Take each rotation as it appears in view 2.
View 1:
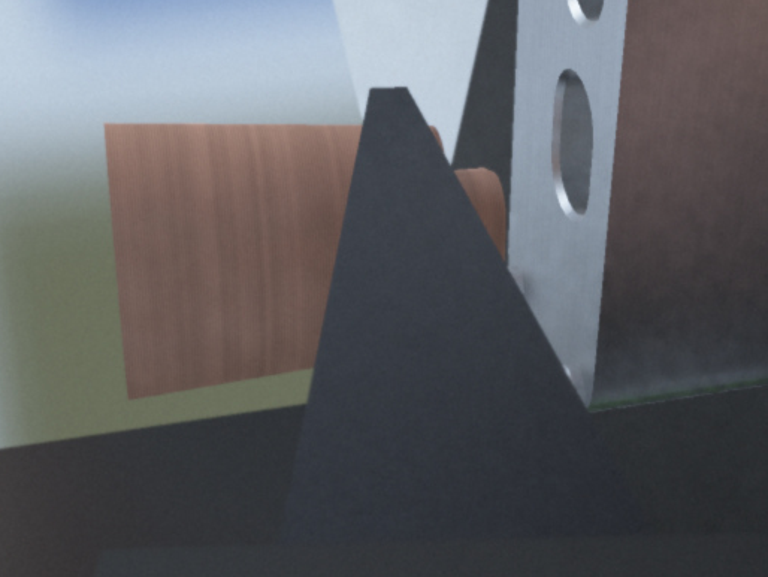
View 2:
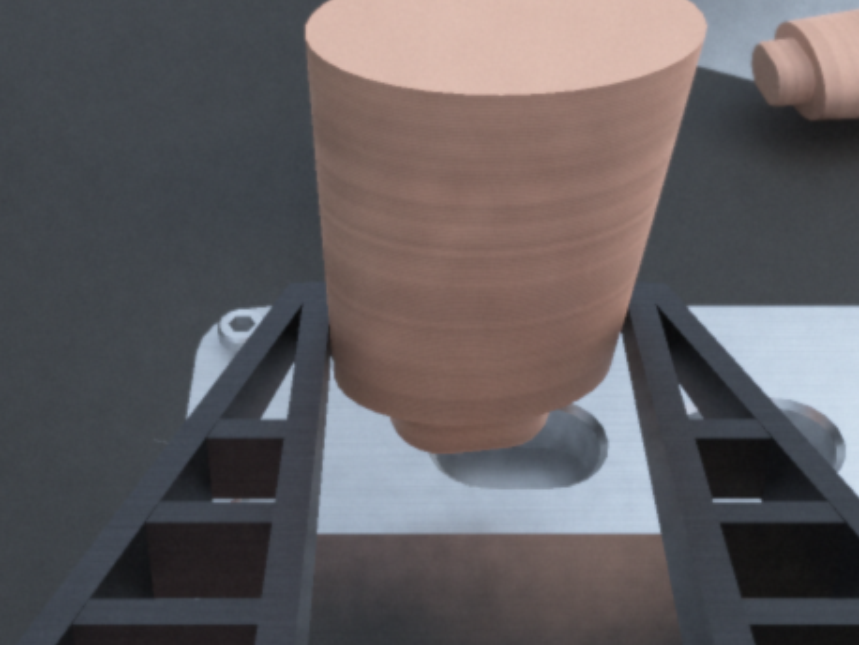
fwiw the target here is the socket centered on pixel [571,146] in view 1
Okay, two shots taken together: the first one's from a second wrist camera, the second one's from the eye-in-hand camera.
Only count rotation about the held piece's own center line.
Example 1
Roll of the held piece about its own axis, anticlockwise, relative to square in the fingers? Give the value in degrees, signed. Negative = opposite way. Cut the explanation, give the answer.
11
